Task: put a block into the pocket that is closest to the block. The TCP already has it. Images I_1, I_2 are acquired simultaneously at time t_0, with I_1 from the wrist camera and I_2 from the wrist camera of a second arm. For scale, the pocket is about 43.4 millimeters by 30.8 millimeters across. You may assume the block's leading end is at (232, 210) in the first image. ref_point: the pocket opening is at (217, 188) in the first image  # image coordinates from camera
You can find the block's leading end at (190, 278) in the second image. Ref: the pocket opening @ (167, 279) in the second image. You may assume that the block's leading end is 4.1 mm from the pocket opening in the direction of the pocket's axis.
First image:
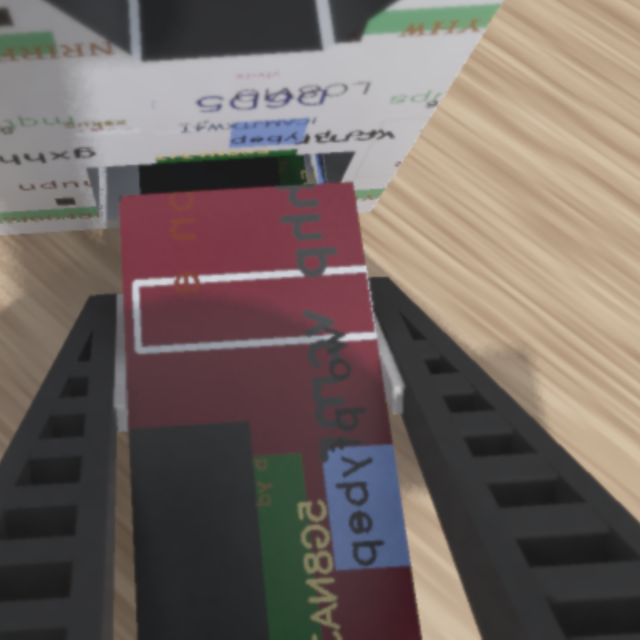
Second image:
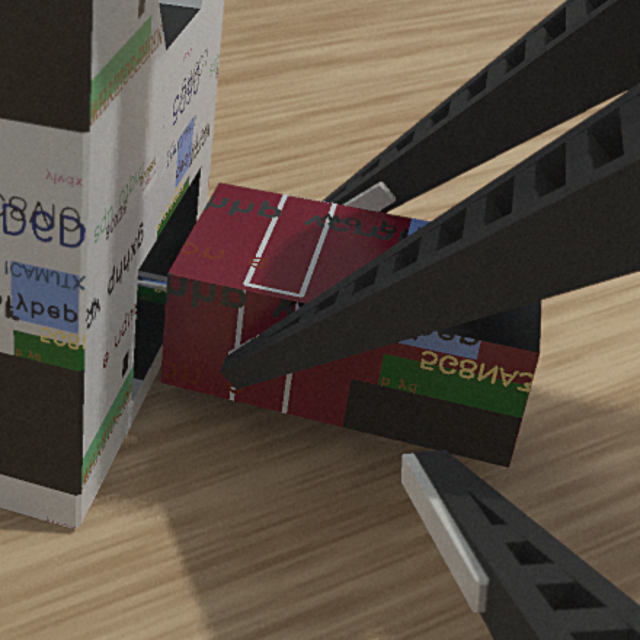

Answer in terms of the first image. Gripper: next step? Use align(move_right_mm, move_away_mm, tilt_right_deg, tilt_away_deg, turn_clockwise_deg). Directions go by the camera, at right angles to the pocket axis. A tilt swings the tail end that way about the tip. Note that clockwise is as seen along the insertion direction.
align(-2.2, -0.2, 0, 0, 0)
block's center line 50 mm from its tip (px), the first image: (262, 532)
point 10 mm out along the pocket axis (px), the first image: (222, 244)
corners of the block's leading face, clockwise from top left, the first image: (118, 195), (353, 181), (331, 223), (127, 236)
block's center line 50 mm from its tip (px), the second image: (447, 333)
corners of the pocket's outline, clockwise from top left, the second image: (201, 165), (191, 287), (131, 403), (138, 269)
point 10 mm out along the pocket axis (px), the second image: (216, 289)
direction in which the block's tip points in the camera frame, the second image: [-0.93, -0.19, 0.31]
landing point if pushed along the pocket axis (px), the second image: (170, 274)
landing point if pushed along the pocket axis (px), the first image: (230, 187)
